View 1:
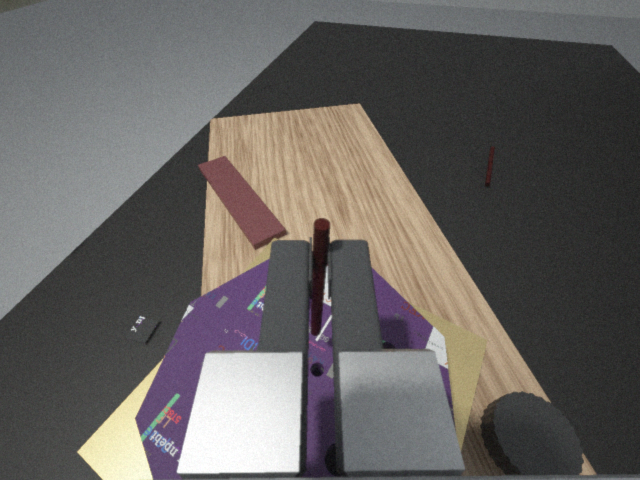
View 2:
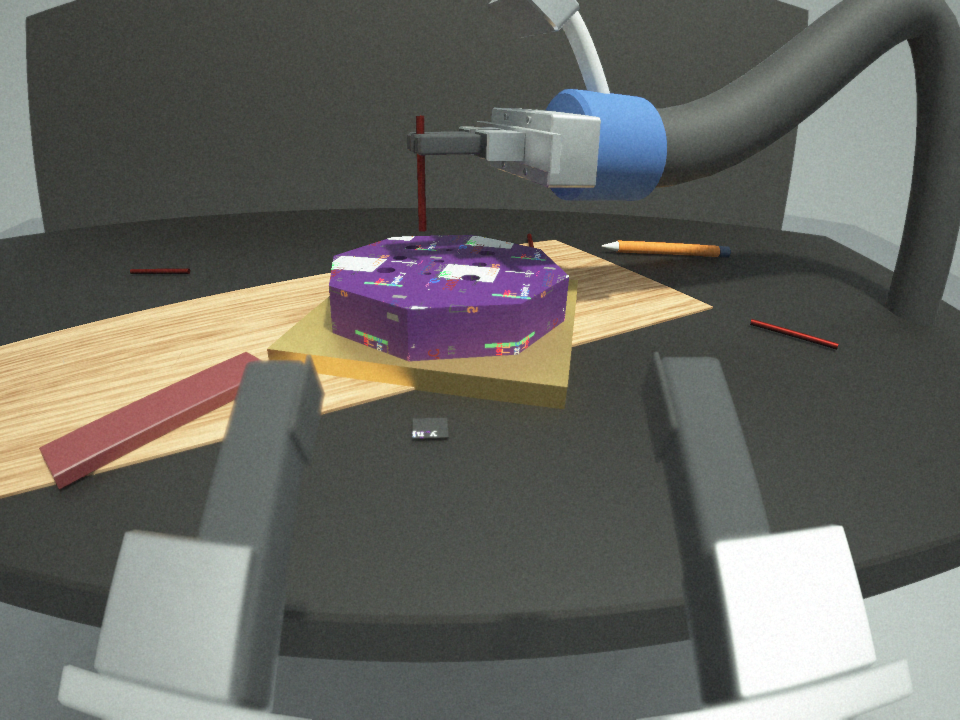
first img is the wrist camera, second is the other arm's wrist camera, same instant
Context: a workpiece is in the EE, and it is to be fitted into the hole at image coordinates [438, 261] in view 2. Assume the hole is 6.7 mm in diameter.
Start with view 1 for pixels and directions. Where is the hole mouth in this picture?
(317, 369)
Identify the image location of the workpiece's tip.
(315, 331)
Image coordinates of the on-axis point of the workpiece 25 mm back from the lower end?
(317, 303)
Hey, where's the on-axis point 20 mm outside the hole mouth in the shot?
(316, 355)
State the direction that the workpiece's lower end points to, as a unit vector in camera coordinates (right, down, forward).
[-0.04, 0.66, 0.75]
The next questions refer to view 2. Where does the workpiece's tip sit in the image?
(422, 230)
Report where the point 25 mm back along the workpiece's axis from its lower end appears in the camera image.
(421, 190)
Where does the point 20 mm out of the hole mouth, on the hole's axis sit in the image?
(439, 230)
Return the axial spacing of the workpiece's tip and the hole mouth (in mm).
20.5
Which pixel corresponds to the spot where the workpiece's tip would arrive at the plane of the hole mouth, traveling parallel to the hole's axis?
(422, 262)
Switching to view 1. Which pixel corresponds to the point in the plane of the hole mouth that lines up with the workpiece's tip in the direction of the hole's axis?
(316, 347)
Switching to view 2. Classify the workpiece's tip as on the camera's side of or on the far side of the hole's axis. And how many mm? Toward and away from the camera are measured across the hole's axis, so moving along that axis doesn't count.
3.3 mm to the camera's side
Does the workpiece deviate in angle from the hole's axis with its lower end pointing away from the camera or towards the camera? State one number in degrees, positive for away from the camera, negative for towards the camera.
-2.0
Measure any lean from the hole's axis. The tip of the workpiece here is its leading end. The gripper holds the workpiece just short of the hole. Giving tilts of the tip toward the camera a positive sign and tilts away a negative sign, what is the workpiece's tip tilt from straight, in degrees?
+2.0°
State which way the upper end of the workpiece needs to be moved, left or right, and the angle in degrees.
Right, 1.8 degrees
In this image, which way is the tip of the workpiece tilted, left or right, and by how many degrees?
Right, 1.8 degrees
